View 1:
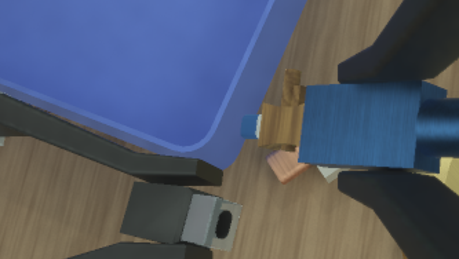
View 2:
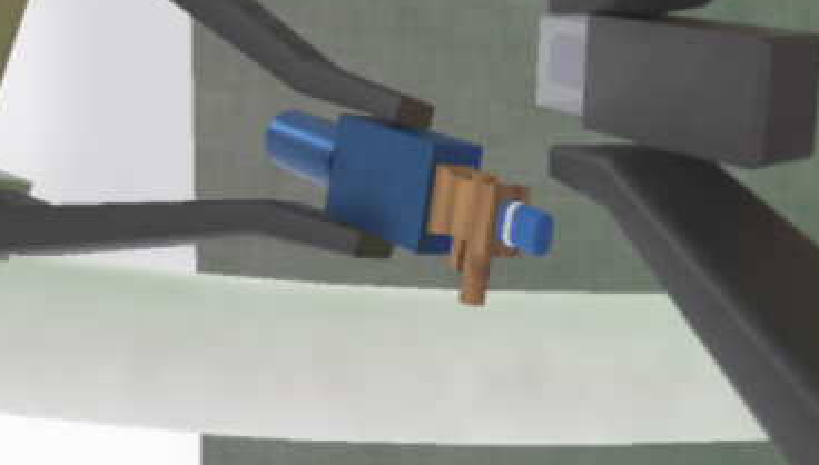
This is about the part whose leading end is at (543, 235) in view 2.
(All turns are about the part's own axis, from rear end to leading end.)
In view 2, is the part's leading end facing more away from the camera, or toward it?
Toward
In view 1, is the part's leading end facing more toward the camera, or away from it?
Away
